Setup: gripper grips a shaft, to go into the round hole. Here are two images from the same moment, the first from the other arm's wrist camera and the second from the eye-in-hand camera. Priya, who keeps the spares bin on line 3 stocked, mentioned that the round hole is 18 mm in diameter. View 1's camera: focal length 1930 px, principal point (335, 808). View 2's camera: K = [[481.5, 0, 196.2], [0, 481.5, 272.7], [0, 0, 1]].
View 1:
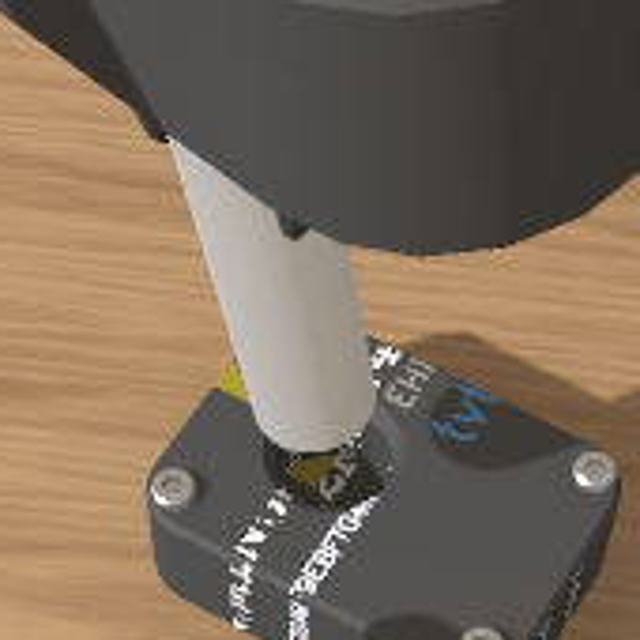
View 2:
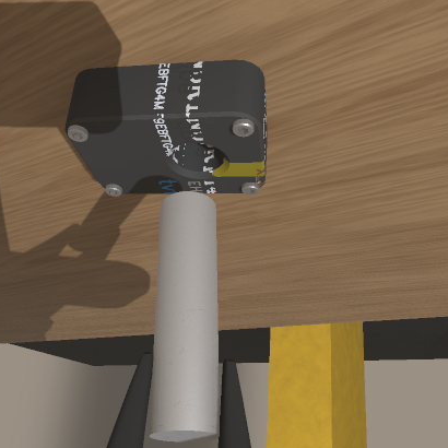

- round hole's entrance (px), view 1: (334, 451)
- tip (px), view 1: (314, 398)
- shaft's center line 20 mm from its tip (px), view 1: (292, 313)
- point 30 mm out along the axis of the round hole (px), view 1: (336, 326)
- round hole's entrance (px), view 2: (197, 162)
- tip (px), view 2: (188, 208)
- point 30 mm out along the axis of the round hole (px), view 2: (189, 242)
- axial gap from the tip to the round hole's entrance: 21.1 mm
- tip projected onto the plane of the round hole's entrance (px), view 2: (194, 151)
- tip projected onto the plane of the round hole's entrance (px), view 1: (314, 482)

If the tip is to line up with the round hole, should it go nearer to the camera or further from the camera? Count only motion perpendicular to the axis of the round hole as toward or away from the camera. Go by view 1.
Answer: further

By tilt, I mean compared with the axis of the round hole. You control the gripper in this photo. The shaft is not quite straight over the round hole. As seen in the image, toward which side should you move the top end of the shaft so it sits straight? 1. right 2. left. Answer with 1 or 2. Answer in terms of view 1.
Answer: 1

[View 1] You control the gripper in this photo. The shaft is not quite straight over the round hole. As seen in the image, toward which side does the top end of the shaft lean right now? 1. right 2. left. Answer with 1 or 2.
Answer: 2

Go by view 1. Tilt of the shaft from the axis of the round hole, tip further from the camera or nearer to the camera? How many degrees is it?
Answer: 3 degrees further

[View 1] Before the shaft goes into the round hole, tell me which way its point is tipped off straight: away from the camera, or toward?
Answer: Away
